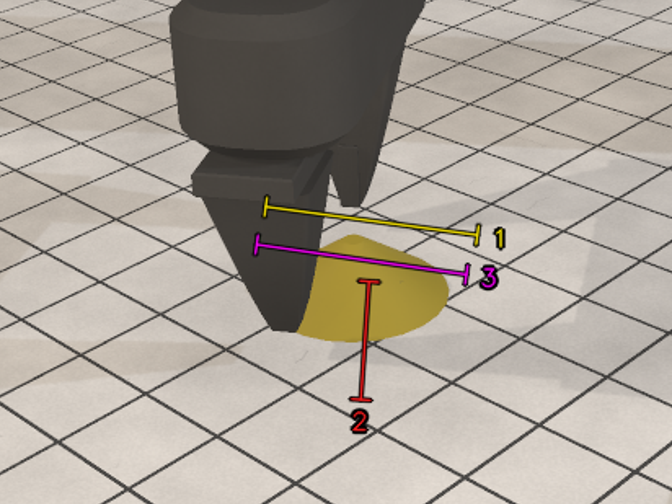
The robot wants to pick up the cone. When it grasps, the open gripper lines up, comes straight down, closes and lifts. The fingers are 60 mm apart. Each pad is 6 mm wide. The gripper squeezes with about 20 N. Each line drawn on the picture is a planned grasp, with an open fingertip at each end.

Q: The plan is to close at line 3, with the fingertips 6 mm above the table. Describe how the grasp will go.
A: It slips out of the fingers as they lift.
